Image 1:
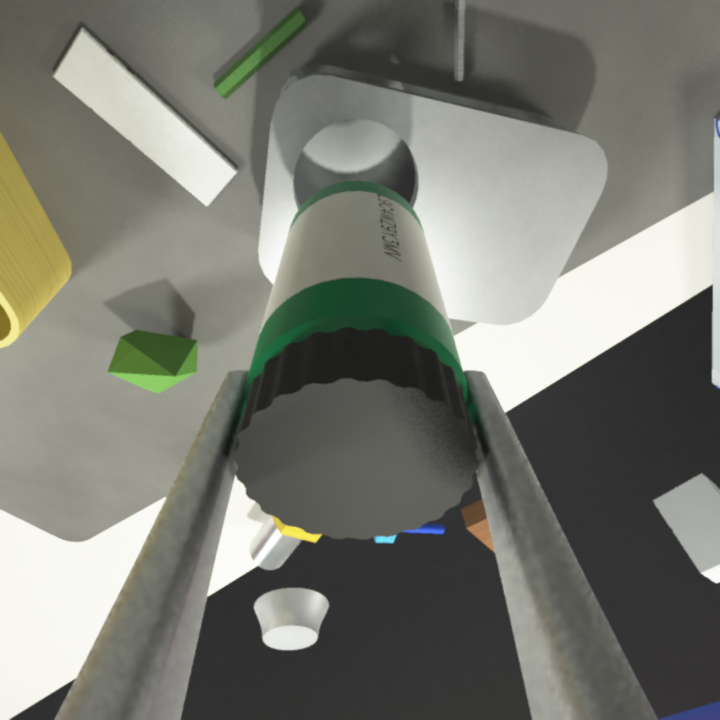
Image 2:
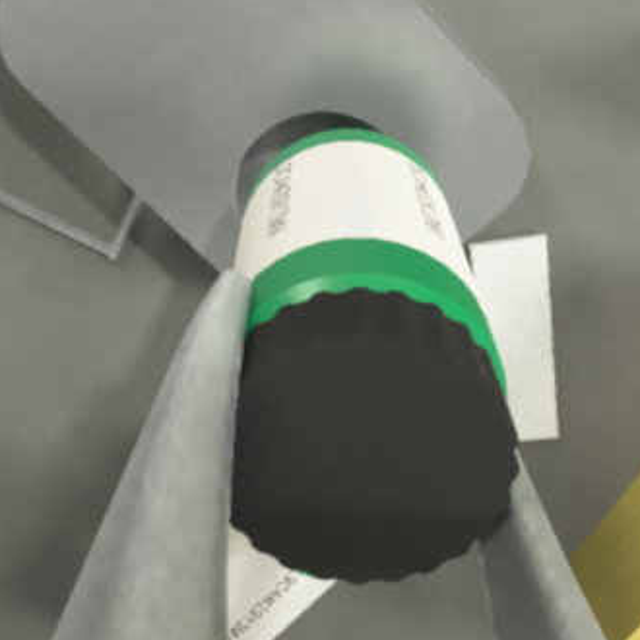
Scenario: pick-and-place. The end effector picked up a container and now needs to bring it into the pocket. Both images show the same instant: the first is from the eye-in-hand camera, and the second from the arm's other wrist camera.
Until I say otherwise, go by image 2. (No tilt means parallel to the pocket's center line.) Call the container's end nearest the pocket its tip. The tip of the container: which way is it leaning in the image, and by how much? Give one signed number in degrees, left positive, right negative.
4°

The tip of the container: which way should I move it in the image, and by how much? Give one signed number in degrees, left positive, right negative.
-4°

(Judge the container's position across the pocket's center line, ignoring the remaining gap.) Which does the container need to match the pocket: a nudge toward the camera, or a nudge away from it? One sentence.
It needs a nudge away from the camera.

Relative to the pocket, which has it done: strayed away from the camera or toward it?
toward

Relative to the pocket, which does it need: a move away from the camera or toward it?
away

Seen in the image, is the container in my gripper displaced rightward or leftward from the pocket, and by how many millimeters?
Rightward, 5.3 mm

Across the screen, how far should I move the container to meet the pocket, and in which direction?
5.3 mm to the left
